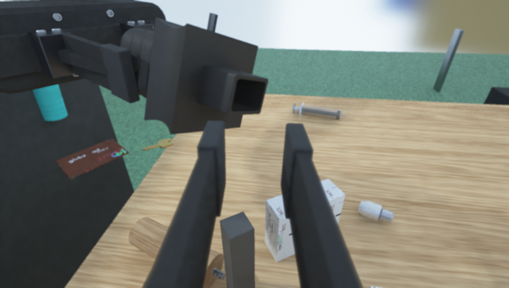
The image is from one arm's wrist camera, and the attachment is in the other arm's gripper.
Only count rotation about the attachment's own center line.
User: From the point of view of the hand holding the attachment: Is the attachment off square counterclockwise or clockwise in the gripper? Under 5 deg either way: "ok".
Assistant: Counterclockwise
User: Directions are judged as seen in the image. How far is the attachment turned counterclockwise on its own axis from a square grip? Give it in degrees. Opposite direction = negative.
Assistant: -18
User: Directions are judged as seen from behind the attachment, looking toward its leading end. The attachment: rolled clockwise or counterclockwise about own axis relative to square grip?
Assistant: Counterclockwise
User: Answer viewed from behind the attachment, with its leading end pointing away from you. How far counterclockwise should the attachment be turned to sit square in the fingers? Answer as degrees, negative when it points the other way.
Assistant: -18
